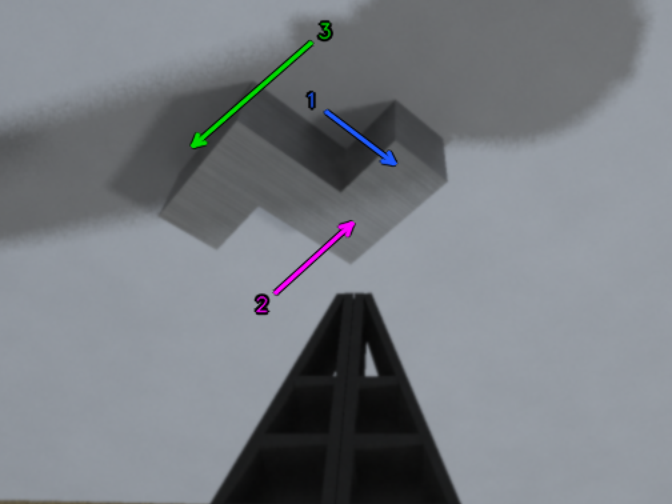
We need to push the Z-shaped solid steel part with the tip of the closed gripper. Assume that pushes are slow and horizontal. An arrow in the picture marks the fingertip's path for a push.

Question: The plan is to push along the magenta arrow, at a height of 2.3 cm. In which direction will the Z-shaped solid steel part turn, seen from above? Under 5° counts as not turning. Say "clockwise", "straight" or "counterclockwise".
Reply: counterclockwise
